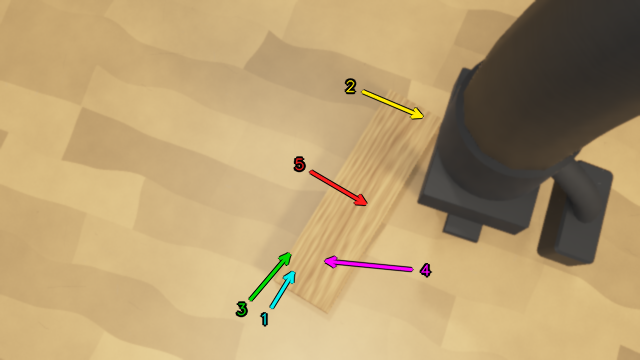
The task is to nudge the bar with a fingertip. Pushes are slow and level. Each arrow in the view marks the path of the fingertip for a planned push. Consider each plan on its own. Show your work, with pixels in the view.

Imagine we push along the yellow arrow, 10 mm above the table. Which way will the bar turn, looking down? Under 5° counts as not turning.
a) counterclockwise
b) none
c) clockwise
Center of mass: [359, 199]
Path: [363, 91] to [421, 116]
Looking along the push, its line passes 76 mm left of the center of mass.
Pushing on the left turns it clockwise.
Answer: c

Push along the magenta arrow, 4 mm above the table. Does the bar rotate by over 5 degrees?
Center of mass: [359, 199]
Path: [411, 269] to [326, 261]
Looking along the push, its line passes 46 mm left of the center of mass.
Pushing on the left turns it clockwise.
Answer: Yes
